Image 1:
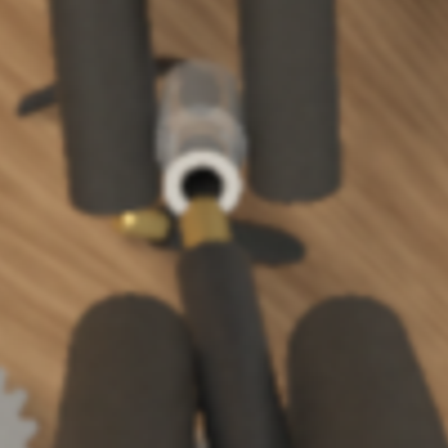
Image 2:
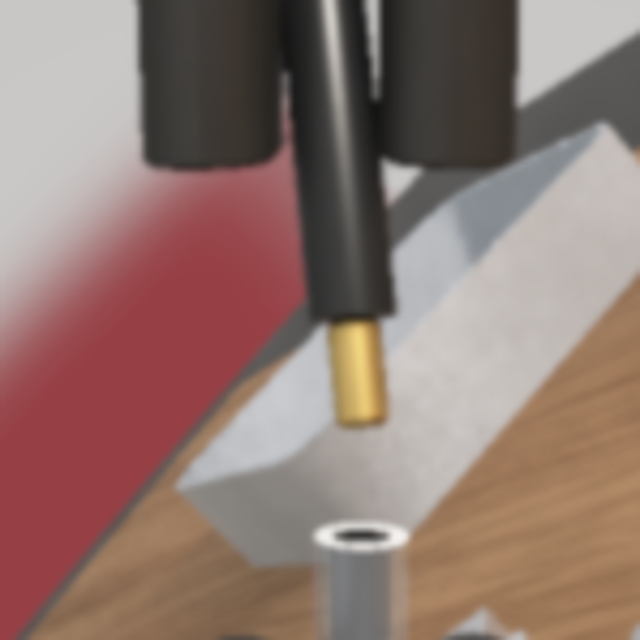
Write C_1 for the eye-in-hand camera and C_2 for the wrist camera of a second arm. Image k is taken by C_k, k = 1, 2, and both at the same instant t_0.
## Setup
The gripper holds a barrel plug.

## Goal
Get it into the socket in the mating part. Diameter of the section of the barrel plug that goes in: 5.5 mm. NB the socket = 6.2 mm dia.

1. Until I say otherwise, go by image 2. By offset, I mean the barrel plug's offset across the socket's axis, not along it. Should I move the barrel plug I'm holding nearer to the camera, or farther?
I should move it farther.
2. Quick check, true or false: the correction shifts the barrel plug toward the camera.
False
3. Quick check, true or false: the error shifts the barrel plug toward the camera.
True
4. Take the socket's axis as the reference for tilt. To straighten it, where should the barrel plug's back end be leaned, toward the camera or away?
It should be leaned toward the camera.
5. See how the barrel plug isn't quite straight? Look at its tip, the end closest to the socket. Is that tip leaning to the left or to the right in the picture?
Right
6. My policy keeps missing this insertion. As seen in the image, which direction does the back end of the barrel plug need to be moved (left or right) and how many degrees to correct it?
Right, 6 degrees
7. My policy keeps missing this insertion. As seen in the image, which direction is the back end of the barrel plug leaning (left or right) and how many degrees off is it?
Left, 6 degrees
